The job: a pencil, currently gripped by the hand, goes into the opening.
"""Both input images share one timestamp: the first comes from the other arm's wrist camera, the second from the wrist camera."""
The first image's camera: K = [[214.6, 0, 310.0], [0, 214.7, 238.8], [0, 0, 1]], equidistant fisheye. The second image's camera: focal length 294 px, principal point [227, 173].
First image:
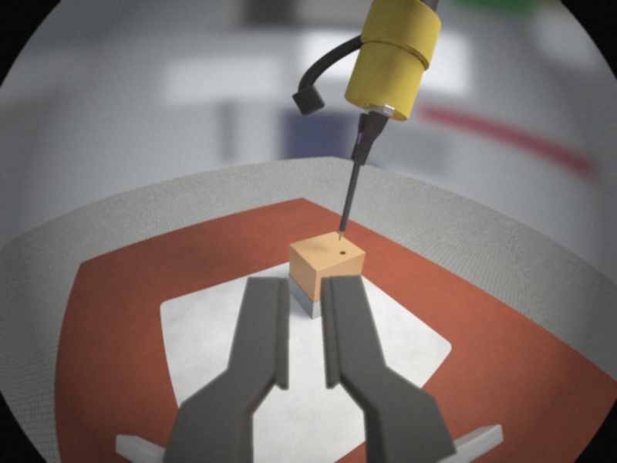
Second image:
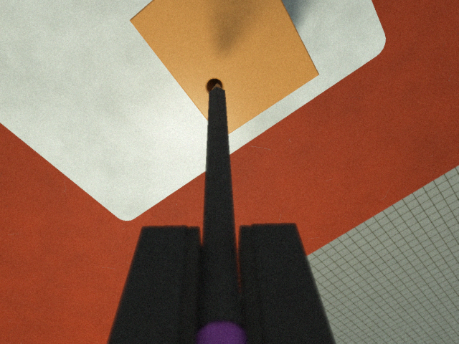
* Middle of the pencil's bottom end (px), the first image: [339, 240]
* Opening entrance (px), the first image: [342, 252]
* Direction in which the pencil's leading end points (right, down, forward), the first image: [-0.15, 0.85, 0.51]
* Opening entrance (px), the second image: [214, 86]
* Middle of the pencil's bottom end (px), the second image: [217, 84]
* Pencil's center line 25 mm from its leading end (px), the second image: [217, 105]
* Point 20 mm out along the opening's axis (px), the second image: [215, 98]
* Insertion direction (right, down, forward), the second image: [-0.05, -0.51, 0.86]
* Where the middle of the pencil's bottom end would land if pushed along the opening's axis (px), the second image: [216, 76]
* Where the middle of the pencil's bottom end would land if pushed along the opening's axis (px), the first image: [337, 251]
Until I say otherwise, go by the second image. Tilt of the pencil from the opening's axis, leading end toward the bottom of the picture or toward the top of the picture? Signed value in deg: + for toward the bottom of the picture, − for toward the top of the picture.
-6
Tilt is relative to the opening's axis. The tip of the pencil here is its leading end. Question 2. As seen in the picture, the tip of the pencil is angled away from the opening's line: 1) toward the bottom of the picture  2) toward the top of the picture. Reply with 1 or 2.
2
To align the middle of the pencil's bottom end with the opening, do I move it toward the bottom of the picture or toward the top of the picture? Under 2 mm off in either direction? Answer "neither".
Down
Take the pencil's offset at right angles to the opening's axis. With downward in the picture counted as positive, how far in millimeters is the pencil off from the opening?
-5.6 mm
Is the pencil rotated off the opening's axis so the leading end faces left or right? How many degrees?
1 deg right
